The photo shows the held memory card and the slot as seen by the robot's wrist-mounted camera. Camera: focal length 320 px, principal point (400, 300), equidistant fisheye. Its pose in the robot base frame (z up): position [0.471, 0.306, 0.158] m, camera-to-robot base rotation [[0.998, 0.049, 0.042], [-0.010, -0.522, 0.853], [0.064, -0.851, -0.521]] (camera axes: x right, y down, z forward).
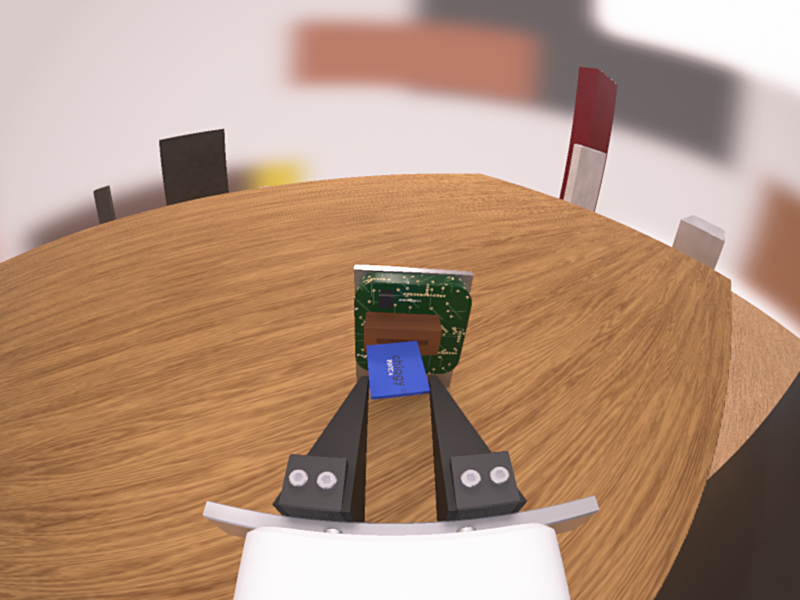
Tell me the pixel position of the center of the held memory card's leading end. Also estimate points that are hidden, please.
(391, 344)
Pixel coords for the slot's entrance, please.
(402, 342)
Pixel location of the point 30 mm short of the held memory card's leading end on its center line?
(399, 391)
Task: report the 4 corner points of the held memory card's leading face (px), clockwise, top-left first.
(366, 345), (416, 340), (416, 344), (366, 348)
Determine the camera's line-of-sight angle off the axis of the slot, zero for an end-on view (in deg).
39.1 degrees
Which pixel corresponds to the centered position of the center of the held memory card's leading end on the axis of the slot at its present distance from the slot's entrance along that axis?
(402, 348)
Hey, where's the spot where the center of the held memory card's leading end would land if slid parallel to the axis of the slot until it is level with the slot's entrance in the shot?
(391, 338)
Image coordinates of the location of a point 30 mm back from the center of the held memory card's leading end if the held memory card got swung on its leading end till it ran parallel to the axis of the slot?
(391, 391)
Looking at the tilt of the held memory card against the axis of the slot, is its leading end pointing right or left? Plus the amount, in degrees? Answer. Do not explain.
left, 6.8 degrees
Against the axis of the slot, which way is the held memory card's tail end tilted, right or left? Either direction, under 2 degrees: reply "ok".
right
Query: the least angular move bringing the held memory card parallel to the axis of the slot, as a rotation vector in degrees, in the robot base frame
[0, 0, -7]
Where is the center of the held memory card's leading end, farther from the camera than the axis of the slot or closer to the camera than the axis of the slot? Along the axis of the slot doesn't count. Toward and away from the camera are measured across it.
closer
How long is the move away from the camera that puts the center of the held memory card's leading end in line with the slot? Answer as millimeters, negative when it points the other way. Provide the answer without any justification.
2.1
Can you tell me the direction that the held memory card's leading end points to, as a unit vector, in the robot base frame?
[-0.12, 0.99, 0.01]
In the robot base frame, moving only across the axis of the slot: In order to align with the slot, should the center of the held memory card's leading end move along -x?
no
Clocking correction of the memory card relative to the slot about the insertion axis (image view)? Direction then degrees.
CW 4.7 deg
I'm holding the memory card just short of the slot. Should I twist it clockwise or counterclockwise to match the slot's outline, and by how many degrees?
Clockwise, 4.7 degrees.
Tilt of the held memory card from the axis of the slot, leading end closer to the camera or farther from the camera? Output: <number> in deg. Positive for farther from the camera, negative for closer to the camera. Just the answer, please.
-0.8
